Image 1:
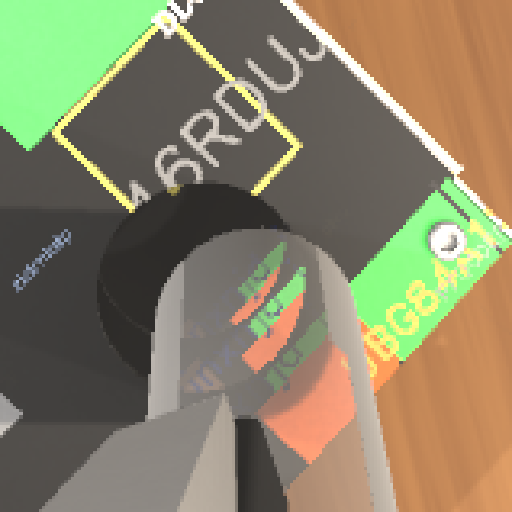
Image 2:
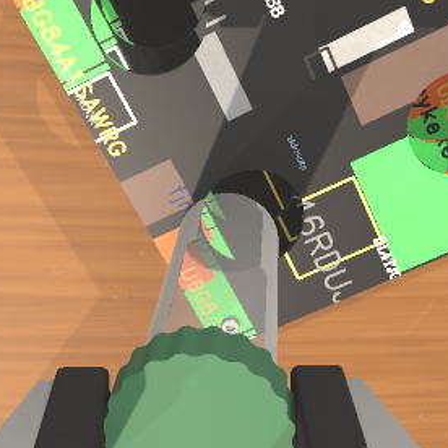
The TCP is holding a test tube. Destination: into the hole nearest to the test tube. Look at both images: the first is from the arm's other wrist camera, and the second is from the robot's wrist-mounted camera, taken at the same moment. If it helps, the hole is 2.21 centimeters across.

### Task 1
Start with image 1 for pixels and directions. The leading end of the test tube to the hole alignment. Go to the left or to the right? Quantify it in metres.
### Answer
Left, 0.0044 m

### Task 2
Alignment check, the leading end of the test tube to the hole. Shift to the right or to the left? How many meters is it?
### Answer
Left, 0.0044 m

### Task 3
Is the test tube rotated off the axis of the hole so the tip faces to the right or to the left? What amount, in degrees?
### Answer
Right, 5 degrees

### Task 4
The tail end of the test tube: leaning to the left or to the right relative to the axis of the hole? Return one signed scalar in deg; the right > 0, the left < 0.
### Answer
-5

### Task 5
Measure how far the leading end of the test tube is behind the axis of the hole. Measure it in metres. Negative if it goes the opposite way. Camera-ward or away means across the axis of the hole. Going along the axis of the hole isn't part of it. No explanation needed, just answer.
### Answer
0.0050

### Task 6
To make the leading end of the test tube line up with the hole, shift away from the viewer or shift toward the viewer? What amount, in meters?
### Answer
Toward, 0.0050 m

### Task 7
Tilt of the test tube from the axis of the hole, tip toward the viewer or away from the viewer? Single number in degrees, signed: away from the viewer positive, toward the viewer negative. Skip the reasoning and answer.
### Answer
-5

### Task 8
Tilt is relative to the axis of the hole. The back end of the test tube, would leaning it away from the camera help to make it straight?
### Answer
No

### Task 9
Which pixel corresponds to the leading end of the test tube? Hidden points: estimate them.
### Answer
(256, 324)

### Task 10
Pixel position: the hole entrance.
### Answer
(202, 288)

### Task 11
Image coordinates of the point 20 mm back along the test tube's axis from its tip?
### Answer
(261, 407)

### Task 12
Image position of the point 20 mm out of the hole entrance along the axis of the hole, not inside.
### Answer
(215, 343)

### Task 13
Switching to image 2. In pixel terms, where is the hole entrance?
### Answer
(252, 218)

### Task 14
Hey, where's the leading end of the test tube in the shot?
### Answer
(228, 239)

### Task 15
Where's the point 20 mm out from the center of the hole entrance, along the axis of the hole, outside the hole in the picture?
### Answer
(258, 261)

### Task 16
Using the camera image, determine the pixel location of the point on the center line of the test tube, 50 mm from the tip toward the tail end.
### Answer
(212, 343)

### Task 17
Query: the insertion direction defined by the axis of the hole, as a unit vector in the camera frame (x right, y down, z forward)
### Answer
[-0.01, -0.51, 0.86]

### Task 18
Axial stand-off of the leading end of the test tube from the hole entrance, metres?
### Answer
0.0014 m

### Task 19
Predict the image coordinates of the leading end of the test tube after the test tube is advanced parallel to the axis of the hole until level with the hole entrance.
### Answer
(228, 236)

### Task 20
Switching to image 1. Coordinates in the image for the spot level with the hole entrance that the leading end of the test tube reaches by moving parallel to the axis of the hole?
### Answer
(255, 320)

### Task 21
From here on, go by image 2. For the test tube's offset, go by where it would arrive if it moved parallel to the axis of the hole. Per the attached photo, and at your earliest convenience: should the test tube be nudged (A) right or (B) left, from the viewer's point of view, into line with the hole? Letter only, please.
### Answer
A

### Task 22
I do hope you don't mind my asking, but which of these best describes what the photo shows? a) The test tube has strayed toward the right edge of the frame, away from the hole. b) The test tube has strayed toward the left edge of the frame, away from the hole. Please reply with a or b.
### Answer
b
